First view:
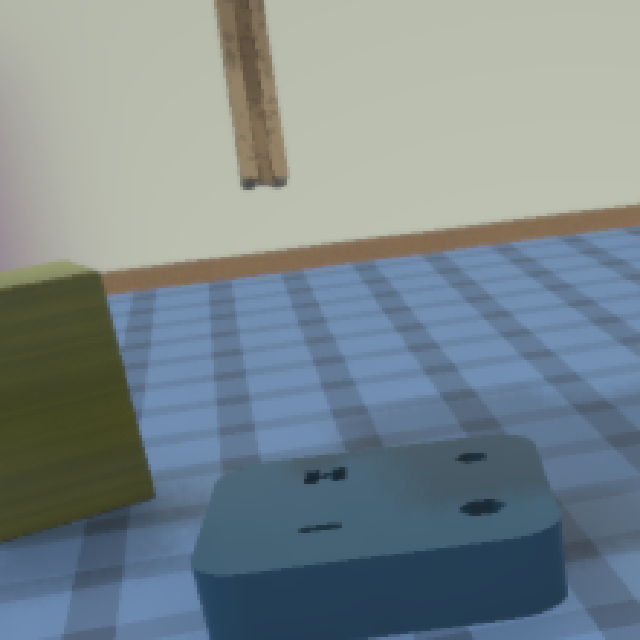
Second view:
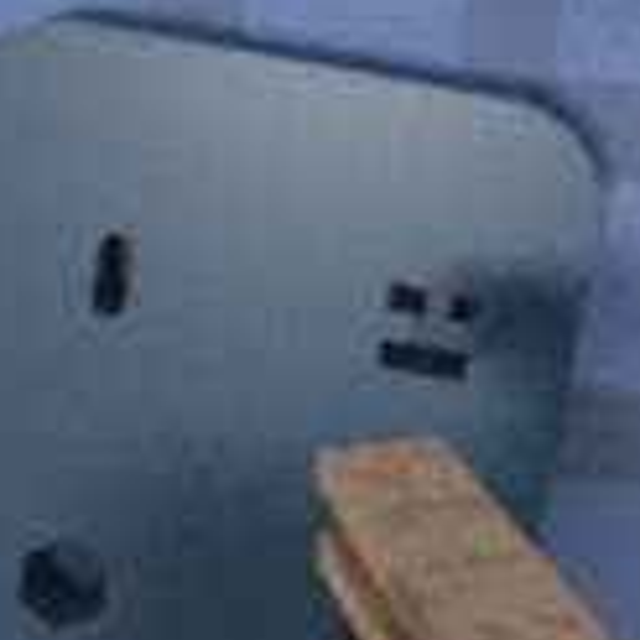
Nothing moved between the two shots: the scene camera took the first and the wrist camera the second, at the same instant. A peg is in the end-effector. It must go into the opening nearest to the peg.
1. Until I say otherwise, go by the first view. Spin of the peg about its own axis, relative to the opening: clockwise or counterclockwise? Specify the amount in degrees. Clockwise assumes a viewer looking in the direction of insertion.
10° counterclockwise

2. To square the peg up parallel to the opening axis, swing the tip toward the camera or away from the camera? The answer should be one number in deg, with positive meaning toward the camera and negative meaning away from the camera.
-19

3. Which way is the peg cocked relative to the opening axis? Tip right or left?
left
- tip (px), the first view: (265, 184)
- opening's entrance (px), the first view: (325, 475)
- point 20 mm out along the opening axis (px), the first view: (310, 396)
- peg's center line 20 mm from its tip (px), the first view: (251, 89)
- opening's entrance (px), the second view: (427, 332)
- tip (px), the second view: (379, 499)
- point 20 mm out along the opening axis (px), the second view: (416, 374)
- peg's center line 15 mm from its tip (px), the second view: (429, 572)
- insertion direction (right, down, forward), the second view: [0.00, -0.12, 0.99]
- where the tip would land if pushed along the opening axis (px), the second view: (429, 319)
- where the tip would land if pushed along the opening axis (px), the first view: (319, 476)

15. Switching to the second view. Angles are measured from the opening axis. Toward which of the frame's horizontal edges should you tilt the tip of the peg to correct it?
Toward the bottom edge
